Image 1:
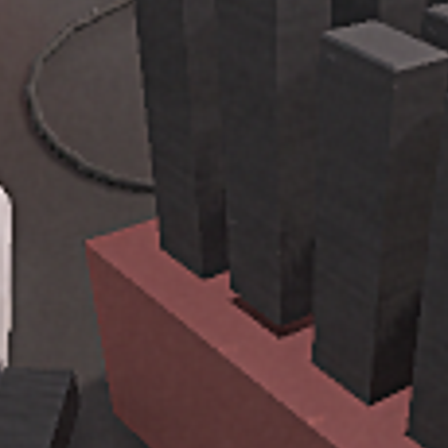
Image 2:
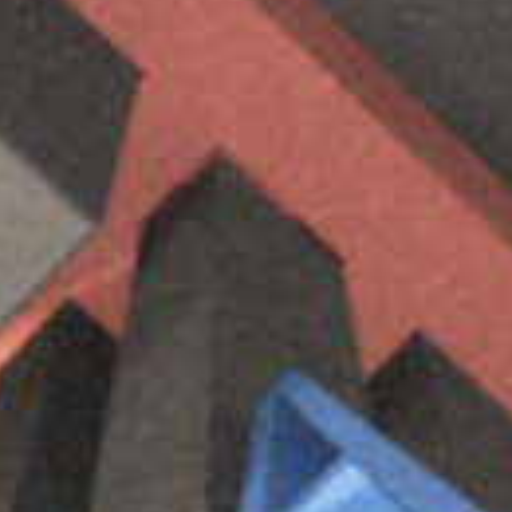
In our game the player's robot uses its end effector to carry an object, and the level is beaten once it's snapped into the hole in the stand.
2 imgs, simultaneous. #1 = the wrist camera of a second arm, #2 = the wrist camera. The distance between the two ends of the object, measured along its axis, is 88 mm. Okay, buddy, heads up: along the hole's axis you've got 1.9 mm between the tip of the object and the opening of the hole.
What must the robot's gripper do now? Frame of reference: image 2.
It's lined up and straight, so guide it straight in.
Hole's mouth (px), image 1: (276, 310)
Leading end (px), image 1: (276, 301)
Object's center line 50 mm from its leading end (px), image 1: (272, 23)
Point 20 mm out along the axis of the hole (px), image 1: (275, 214)
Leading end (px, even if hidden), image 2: (242, 250)
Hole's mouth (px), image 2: (242, 244)
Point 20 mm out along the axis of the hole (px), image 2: (242, 305)
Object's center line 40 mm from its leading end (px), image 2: (243, 389)
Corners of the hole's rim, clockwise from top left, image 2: (218, 140), (349, 262), (265, 347), (134, 226)
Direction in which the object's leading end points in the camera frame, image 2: [0.00, -0.18, 0.98]
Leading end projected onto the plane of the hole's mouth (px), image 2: (242, 245)
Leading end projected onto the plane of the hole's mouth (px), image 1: (276, 310)
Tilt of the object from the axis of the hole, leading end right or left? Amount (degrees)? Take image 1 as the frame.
0°
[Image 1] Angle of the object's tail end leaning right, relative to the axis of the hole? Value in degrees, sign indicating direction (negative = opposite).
0
